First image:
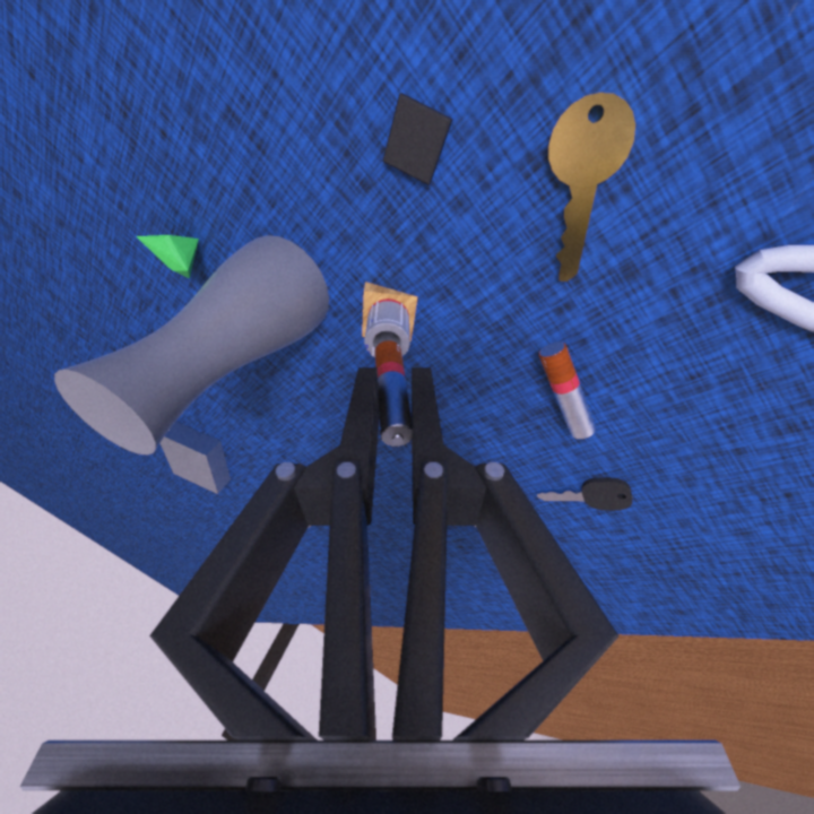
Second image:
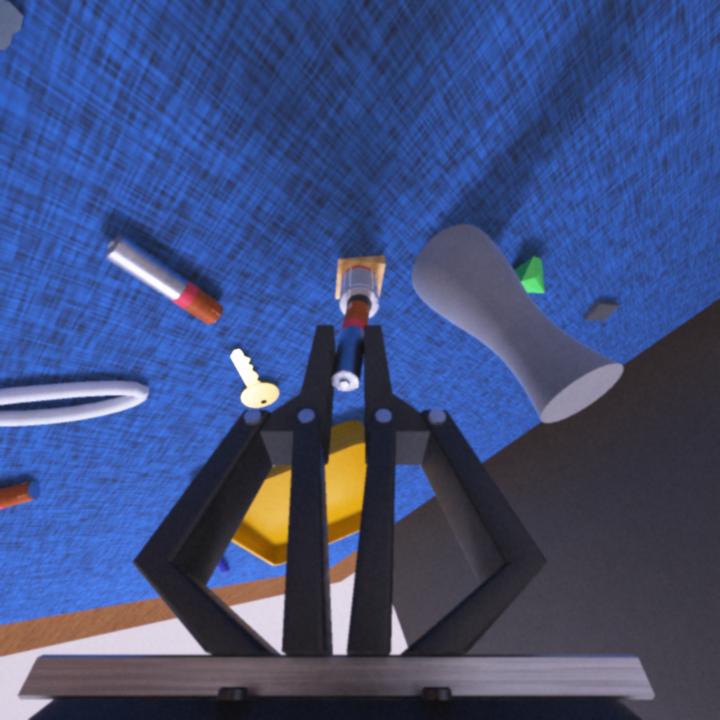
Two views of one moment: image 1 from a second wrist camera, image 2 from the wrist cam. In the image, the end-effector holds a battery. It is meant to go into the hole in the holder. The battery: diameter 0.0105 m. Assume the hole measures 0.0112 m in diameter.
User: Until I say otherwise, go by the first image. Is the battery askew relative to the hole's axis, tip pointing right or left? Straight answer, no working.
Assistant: Left

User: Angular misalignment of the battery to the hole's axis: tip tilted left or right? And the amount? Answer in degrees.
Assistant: 5.9 deg left
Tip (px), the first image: (387, 350)
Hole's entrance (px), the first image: (387, 343)
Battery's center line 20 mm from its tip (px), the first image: (391, 385)
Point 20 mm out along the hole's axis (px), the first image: (385, 375)
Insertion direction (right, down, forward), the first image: [0.00, -0.70, 0.71]
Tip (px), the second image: (358, 309)
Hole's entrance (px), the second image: (359, 304)
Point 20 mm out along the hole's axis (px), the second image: (359, 333)
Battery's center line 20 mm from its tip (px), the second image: (352, 338)
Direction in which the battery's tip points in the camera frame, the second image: [0.10, -0.68, 0.72]
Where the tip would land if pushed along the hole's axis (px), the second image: (358, 304)
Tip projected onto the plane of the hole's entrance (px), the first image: (388, 344)
